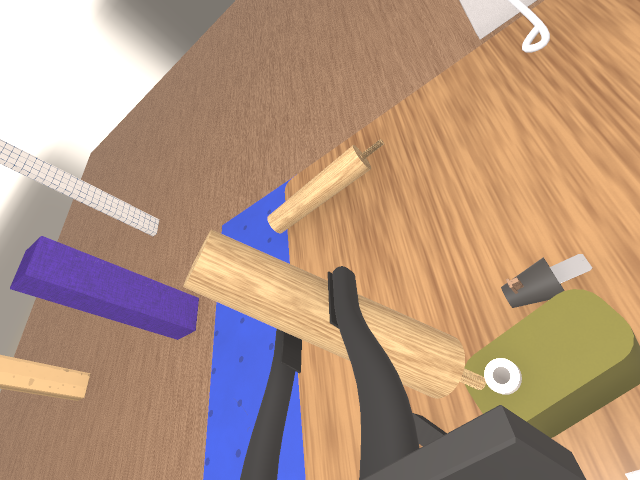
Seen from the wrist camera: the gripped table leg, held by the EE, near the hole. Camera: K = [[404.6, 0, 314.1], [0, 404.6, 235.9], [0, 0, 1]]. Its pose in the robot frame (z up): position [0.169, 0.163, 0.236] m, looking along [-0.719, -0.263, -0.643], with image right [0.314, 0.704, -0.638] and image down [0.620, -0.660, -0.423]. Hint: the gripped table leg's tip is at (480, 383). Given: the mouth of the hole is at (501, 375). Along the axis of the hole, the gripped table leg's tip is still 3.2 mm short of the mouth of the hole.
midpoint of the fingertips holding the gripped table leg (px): (314, 296)
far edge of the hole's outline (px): (493, 371)
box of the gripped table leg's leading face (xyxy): [475, 376, 486, 390]
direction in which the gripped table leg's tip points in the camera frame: [0.86, 0.43, 0.28]
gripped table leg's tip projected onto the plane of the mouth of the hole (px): (483, 384)
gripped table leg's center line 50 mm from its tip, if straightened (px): (426, 355)
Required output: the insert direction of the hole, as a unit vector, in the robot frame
[0.00, 0.00, -1.00]
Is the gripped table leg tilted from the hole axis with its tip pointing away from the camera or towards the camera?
towards
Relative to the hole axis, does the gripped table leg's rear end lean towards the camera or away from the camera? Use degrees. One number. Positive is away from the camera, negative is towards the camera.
25
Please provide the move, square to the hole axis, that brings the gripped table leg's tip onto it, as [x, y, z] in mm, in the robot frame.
[1.0, 8.5, 0.0]
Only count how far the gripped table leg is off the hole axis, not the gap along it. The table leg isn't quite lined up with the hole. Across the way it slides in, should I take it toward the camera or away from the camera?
toward
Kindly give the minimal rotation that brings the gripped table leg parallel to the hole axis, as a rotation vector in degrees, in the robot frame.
[-15, 20, 0]
